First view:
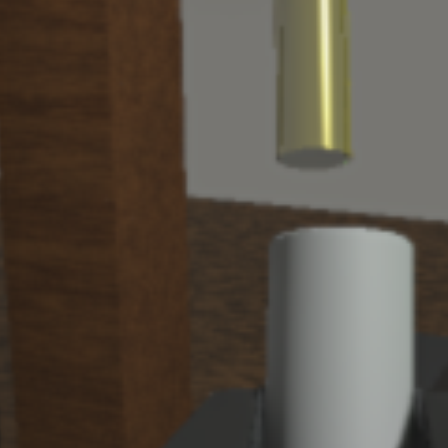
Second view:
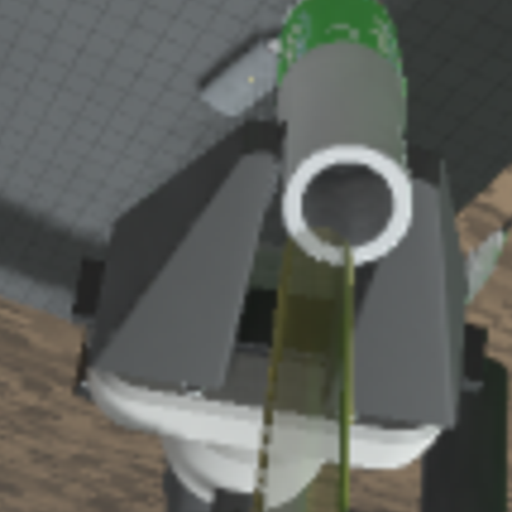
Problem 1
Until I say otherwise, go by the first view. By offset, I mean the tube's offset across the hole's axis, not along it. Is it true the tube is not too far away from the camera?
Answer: Yes
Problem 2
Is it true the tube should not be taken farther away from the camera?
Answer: No
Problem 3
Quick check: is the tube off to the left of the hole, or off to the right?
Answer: It's off to the left.
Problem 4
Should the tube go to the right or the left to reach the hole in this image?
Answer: The right
